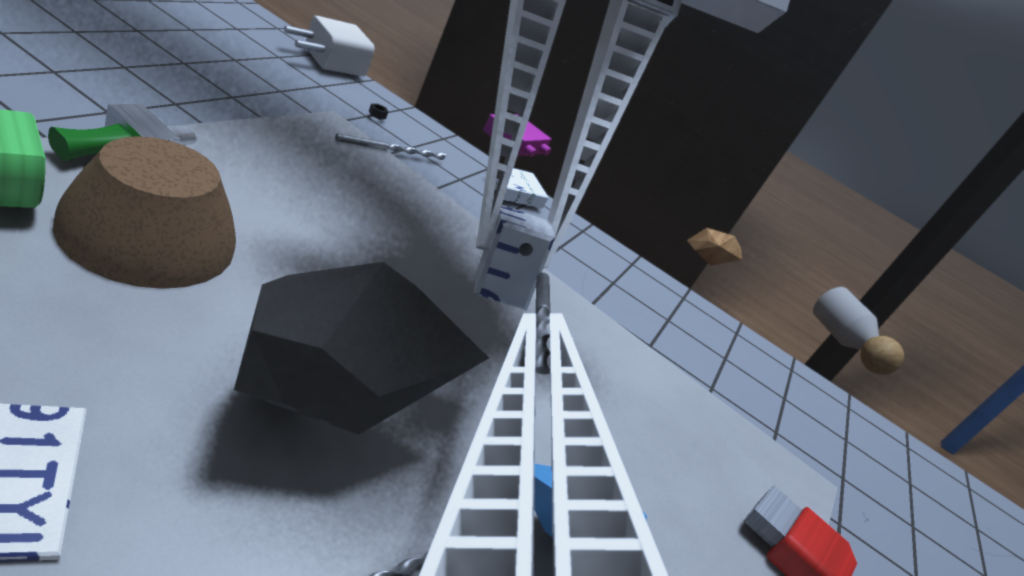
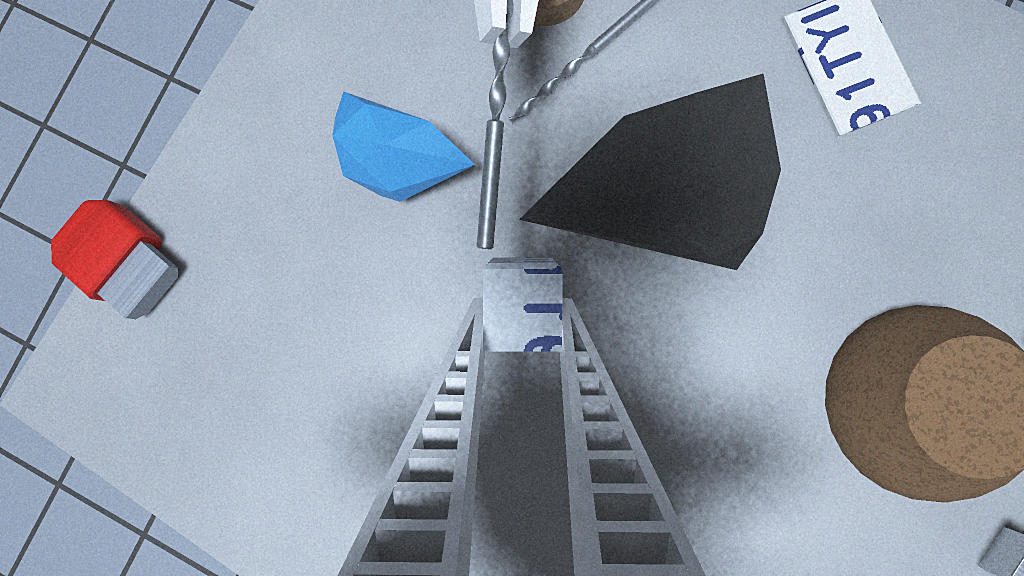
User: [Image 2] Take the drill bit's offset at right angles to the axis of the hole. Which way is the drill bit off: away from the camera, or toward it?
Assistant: away
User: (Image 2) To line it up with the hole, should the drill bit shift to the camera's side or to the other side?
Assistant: the camera's side
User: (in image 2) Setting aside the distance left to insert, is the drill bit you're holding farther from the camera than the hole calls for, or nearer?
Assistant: Farther
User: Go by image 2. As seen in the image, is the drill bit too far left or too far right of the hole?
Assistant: Too far left
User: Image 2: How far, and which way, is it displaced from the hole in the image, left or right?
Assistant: 7.2 mm left
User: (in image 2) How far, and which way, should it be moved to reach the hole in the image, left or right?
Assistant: 7.2 mm right
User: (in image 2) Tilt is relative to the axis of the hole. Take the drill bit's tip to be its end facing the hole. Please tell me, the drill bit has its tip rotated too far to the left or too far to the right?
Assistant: Too far to the left.
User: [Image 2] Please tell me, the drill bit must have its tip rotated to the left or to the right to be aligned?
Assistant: To the right.
